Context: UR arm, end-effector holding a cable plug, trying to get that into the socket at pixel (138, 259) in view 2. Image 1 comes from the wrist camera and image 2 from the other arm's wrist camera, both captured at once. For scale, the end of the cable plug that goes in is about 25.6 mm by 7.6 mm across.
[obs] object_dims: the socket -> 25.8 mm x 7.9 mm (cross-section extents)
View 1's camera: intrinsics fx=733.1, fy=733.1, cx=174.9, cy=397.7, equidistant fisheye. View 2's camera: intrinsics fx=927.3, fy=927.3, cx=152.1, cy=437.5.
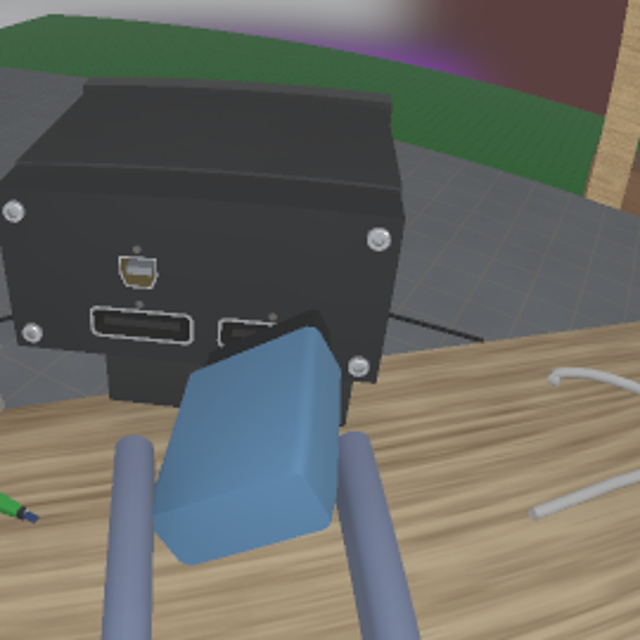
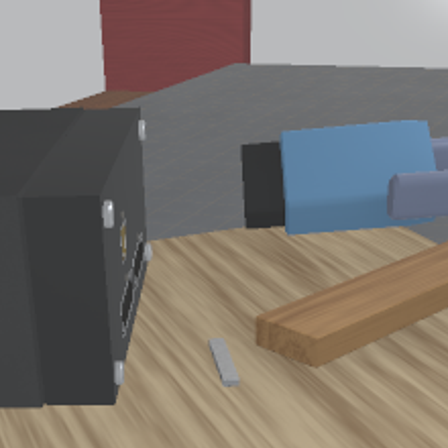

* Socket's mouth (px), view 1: [271, 338]
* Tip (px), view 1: [269, 344]
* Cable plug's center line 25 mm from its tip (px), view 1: [256, 419]
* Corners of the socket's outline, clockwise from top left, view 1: [221, 320], [323, 331], [320, 356], [220, 345]
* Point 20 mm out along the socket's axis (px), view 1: [263, 387]
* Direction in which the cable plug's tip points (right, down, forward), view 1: [0.19, -0.59, 0.78]
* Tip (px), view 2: [243, 186]
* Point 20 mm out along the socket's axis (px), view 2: [208, 258]
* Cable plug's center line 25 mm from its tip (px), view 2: [334, 178]
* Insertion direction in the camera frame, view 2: [-1.00, 0.00, 0.08]
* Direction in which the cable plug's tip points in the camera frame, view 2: [-0.99, 0.05, 0.11]
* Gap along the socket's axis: 30.0 mm
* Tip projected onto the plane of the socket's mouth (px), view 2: [135, 189]
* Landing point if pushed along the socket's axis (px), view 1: [280, 271]
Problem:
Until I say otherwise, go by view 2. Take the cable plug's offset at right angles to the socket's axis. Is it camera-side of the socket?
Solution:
Yes.
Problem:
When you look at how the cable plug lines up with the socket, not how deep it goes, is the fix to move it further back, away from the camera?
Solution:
Yes
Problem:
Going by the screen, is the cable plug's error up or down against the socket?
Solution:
The error is up on the screen.
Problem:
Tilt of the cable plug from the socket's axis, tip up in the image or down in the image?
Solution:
Down
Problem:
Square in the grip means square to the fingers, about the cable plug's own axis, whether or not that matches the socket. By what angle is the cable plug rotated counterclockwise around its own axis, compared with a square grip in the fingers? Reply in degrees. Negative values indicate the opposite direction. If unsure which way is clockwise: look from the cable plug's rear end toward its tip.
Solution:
31
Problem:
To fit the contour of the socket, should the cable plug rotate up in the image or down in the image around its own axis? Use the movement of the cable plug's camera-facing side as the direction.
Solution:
Up
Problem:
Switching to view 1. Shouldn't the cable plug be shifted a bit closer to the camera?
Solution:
No
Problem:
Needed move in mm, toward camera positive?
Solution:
-19.9 mm
